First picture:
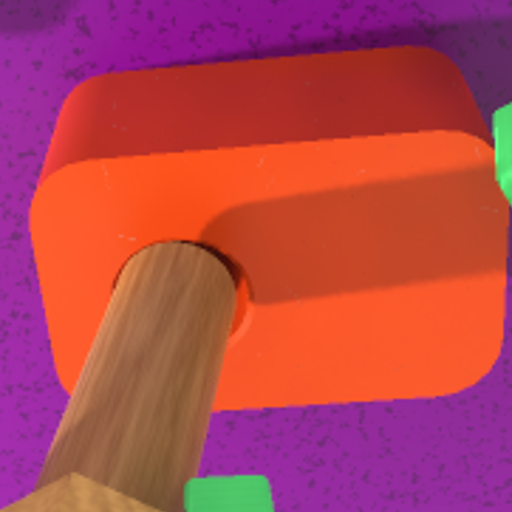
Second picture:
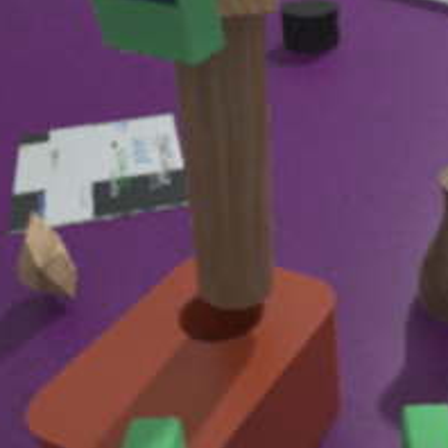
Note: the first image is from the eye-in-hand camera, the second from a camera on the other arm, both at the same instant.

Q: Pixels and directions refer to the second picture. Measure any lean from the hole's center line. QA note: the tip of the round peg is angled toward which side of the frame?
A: Left

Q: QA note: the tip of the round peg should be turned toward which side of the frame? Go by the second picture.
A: Right

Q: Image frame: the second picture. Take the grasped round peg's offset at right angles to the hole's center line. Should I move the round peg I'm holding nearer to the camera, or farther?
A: I should move it farther.

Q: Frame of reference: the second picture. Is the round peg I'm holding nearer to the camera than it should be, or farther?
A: It's nearer than it should be.

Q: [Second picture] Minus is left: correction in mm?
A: -4.5 mm

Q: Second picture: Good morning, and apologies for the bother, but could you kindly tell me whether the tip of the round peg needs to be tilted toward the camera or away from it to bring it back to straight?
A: Away
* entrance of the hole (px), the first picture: (182, 302)
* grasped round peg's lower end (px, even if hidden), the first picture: (179, 289)
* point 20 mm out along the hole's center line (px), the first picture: (177, 375)
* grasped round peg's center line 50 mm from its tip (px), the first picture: (109, 508)
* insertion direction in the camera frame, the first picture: [0.04, -0.55, 0.83]
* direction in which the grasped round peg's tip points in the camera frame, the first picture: [0.15, -0.54, 0.83]
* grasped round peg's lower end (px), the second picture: (236, 294)
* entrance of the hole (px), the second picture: (219, 311)
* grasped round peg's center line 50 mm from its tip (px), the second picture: (220, 60)
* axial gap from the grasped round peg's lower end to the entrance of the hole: 7.4 mm
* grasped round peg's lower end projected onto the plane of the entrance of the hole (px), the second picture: (241, 319)
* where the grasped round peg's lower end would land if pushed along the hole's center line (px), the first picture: (180, 265)

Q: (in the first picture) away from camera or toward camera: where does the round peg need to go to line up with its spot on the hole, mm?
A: away from camera, 6.2 mm

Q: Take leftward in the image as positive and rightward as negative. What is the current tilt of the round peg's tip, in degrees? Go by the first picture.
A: -7°
